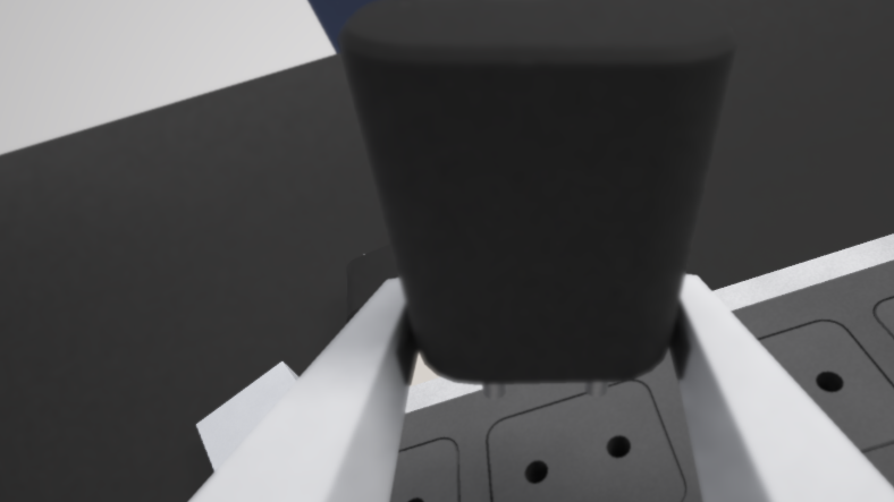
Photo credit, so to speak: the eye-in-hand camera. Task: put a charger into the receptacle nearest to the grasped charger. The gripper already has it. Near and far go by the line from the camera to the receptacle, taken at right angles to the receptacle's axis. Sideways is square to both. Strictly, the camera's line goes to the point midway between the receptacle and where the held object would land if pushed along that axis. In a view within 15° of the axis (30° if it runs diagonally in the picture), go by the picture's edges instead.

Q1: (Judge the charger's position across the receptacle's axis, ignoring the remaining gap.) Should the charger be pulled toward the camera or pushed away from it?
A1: pulled
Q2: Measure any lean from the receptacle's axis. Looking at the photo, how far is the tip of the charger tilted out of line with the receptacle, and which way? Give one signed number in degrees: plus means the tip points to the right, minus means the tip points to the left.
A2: -15°
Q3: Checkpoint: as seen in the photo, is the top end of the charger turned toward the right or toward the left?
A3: right
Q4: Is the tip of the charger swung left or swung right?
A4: It's swung left.
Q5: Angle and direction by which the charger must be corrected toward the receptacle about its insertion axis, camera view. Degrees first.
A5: 8° counterclockwise
